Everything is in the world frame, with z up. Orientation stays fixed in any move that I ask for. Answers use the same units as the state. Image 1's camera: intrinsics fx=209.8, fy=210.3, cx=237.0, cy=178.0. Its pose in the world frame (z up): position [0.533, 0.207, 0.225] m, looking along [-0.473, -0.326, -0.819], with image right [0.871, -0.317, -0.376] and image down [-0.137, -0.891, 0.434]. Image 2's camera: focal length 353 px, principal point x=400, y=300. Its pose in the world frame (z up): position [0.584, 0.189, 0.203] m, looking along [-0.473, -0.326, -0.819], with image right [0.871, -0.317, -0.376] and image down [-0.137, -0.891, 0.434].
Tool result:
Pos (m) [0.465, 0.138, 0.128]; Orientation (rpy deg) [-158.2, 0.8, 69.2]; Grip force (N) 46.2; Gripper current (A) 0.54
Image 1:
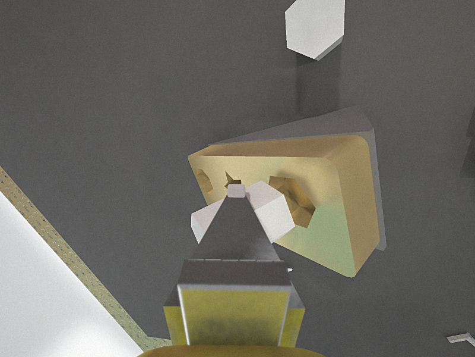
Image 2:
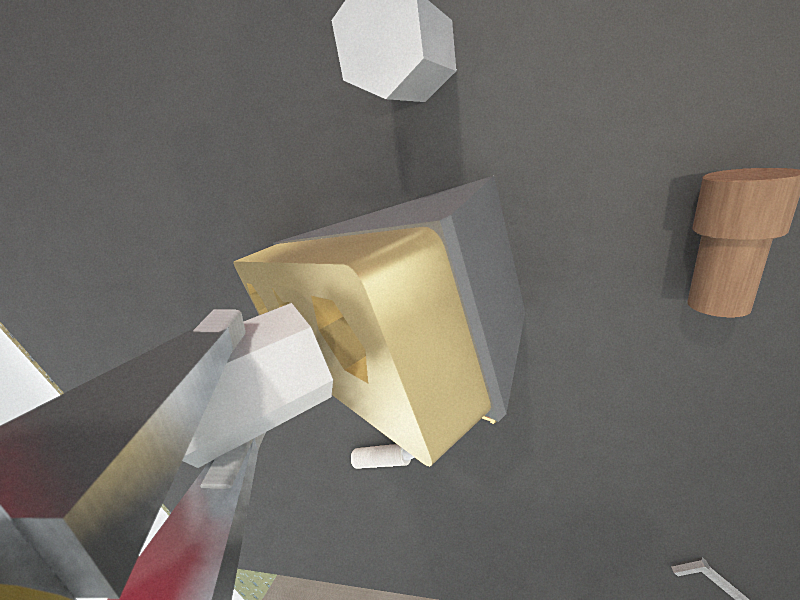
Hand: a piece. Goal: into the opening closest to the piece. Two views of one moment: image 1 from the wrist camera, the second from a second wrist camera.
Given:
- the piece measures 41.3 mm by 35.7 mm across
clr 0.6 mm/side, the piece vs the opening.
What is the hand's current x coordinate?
0.465
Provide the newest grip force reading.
46.2 N
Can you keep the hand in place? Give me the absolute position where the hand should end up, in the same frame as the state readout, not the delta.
[0.465, 0.138, 0.128]
